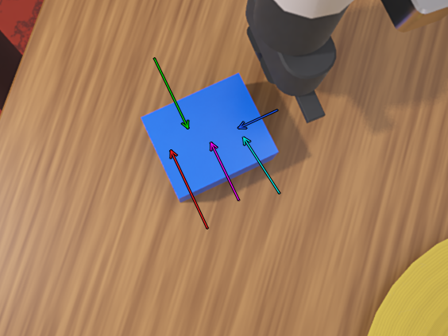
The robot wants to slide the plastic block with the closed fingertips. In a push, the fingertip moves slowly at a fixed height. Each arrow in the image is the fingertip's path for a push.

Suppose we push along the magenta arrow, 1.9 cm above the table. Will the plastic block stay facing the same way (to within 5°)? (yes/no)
yes
